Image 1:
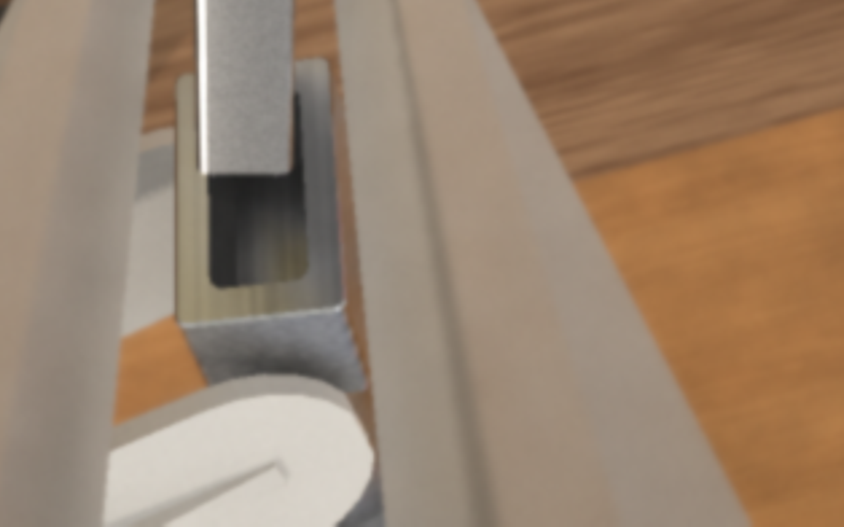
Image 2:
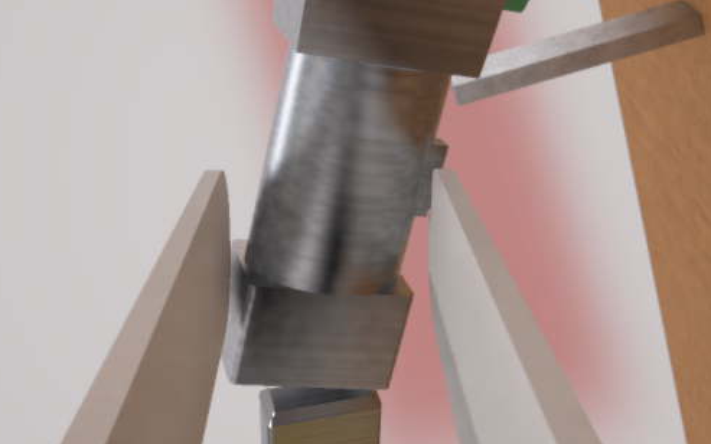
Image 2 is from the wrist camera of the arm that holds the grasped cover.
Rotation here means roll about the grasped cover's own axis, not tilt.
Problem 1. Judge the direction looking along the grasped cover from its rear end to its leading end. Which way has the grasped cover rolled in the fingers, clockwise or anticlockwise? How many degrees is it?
anticlockwise, 15°

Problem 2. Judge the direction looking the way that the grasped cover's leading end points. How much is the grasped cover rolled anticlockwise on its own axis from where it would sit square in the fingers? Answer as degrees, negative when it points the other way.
15
